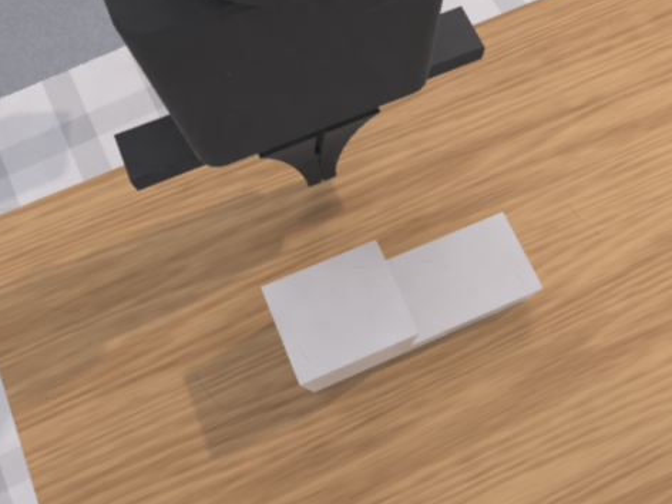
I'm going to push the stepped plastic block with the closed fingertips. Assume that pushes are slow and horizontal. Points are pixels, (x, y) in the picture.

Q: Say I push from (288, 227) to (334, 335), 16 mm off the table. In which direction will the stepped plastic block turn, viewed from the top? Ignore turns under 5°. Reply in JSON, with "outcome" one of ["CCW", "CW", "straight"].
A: {"outcome": "CCW"}
